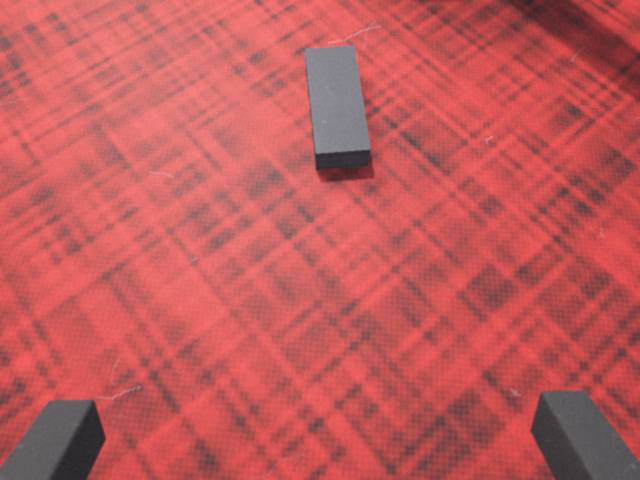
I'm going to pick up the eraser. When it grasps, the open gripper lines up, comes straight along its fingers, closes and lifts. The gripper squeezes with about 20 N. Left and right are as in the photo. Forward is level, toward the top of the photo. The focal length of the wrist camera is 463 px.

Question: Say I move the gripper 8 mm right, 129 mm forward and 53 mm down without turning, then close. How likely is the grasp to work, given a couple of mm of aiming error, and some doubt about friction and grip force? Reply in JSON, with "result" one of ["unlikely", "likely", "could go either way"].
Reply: {"result": "unlikely"}

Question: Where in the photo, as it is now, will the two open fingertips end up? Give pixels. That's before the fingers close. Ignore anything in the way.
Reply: [241, 71] and [437, 69]

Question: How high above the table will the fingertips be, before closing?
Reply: 20 mm
